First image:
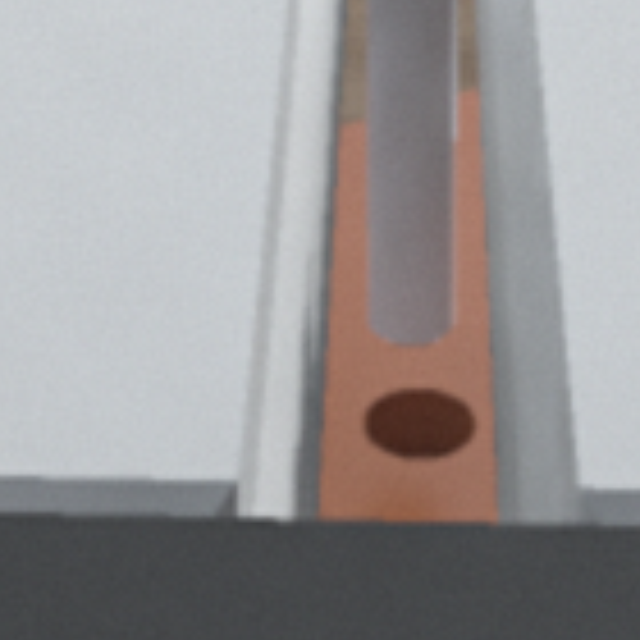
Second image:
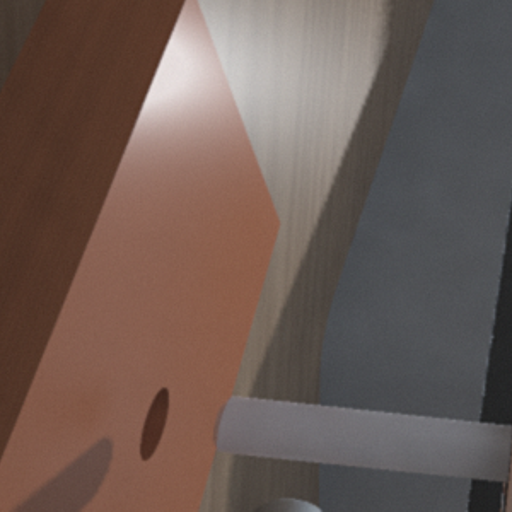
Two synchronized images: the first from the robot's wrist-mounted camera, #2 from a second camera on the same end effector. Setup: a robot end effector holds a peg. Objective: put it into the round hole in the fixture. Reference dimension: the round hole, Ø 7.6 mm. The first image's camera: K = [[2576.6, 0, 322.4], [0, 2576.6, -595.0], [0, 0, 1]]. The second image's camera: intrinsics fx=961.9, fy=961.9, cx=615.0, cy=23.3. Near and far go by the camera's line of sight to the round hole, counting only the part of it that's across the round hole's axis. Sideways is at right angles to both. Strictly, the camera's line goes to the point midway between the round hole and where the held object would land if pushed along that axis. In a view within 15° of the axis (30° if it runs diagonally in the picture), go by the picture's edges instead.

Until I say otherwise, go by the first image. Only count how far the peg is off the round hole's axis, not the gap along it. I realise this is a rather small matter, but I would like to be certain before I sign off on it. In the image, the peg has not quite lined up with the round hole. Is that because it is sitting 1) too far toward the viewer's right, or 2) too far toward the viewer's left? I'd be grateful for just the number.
2

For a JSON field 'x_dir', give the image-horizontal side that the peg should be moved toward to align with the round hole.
right
